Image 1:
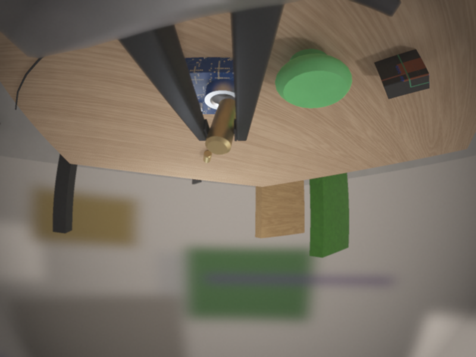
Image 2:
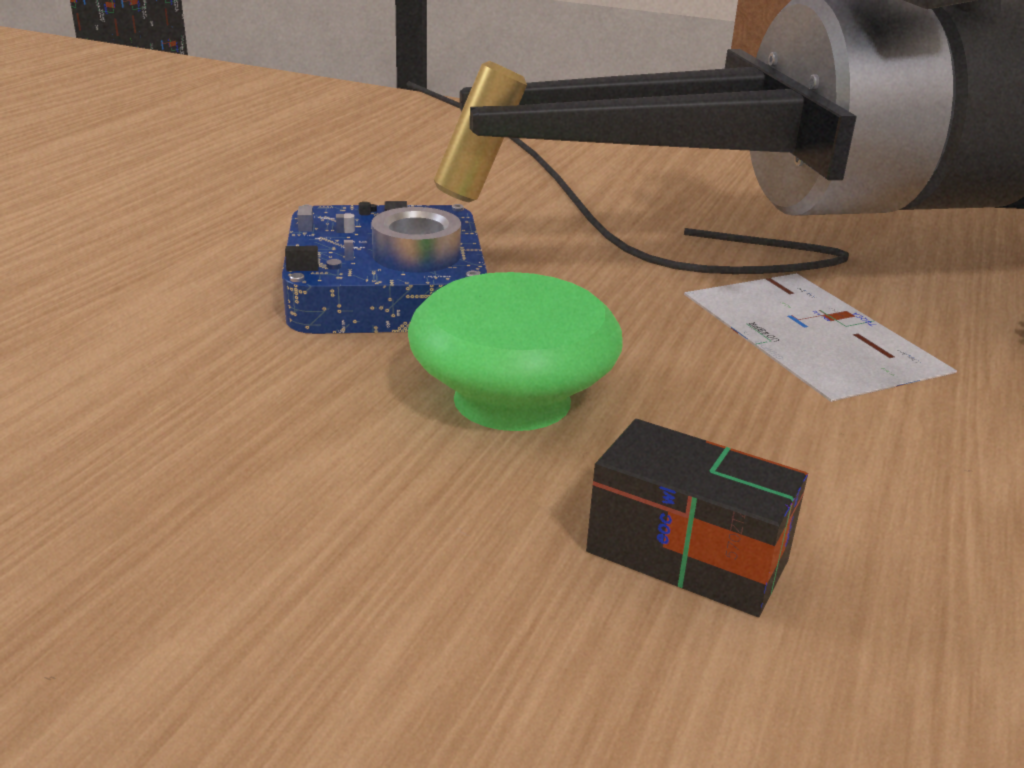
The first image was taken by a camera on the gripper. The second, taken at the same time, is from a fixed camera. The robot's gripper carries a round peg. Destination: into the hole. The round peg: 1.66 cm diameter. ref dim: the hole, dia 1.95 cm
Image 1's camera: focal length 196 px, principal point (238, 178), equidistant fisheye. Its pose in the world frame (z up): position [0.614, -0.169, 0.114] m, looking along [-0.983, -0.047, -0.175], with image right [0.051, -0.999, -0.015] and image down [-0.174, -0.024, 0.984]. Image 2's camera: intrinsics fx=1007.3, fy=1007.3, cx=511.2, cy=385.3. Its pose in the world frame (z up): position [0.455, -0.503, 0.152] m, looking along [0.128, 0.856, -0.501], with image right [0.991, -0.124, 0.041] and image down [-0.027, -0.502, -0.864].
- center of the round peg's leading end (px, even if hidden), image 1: (229, 105)
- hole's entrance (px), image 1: (223, 101)
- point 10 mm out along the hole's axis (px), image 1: (222, 110)
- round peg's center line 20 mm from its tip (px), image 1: (224, 121)
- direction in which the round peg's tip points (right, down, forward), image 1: [0.13, -0.82, 0.55]
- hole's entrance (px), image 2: (416, 222)
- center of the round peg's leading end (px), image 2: (453, 194)
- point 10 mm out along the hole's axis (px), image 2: (416, 195)
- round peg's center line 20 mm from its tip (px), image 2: (476, 140)
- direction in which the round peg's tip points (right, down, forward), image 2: [-0.41, 0.87, 0.29]
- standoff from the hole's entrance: 12.3 mm
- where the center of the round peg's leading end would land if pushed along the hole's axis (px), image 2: (453, 228)
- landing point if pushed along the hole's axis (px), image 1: (229, 93)

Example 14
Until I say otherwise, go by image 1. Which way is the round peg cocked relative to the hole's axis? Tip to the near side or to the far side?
far side

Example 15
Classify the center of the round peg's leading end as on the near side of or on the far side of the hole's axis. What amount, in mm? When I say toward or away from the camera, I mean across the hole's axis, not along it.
12.8 mm to the near side

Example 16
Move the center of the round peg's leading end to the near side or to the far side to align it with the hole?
far side

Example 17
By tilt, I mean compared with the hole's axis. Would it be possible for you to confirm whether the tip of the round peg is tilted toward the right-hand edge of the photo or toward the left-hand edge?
It is tilted toward the right-hand edge.

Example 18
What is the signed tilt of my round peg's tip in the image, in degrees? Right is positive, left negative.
9°

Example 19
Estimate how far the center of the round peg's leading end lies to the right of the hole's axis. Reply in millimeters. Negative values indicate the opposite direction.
5.1

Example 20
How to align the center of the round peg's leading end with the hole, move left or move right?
left
